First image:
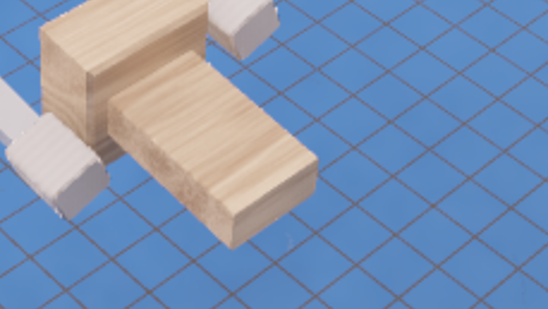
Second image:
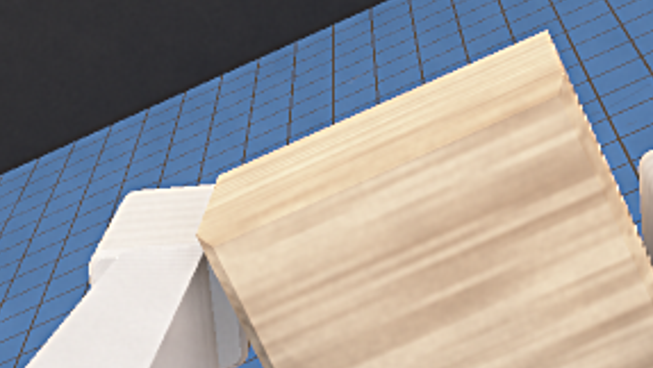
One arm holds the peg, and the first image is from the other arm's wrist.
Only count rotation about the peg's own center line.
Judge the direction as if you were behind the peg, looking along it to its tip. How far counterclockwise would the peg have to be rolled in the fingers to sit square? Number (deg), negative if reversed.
-19.9
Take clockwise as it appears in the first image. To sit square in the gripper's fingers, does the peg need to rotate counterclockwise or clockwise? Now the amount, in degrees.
19.9° counterclockwise
